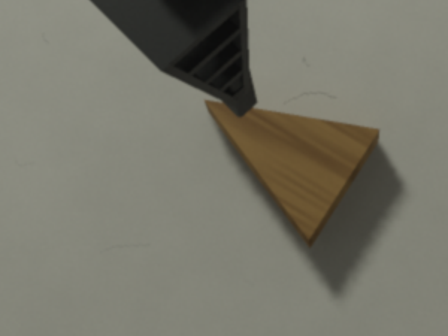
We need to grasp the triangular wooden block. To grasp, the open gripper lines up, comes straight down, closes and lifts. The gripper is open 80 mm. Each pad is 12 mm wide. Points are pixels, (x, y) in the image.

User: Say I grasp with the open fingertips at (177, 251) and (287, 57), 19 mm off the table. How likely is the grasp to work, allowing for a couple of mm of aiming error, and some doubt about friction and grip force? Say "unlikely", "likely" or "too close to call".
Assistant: unlikely
